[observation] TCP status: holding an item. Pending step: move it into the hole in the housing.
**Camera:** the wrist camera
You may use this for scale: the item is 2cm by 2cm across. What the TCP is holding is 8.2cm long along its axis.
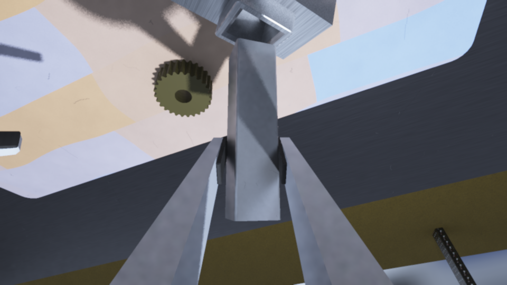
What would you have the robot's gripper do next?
Tilt the item's rear end 12° left, pivoting on its tip. Turn it 11° clockwise, as seen from its rear end. Shift the item 2.1 mm left and 5.9 mm to the near side. Then push it straight in.

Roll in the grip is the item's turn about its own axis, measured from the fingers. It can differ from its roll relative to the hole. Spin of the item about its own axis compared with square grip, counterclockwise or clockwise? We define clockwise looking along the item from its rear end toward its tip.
clockwise

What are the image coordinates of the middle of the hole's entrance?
(251, 34)

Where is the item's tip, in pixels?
(251, 53)

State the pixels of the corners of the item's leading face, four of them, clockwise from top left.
(237, 37), (276, 45), (262, 66), (228, 60)

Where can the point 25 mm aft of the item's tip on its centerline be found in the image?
(251, 98)

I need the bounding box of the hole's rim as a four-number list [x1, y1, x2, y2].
[225, 12, 279, 52]

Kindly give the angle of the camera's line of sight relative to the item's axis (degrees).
57

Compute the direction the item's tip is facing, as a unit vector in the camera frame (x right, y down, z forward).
[0.00, -0.97, 0.23]

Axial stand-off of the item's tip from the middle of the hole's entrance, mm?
6.4 mm

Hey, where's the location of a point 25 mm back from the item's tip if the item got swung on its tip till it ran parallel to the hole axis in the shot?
(241, 97)

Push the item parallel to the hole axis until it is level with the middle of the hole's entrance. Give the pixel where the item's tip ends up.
(253, 42)
